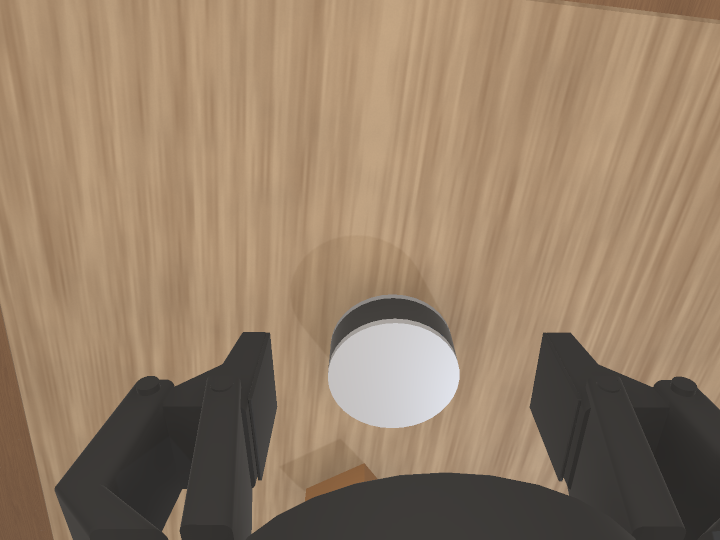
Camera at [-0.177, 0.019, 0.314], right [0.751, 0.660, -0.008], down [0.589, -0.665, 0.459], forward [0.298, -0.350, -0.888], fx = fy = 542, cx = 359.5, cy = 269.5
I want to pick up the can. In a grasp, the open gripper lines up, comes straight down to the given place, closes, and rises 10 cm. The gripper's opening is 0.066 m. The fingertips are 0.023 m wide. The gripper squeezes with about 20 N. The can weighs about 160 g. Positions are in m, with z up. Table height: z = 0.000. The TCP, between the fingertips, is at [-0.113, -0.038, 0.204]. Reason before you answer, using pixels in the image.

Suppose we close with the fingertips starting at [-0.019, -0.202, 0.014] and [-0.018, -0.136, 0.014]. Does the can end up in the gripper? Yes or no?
Open fingertips: [325, 412] and [388, 357]
Their height above the table: 0.014 m
Way in: a finger hits the can at [377, 366].
Answer: No
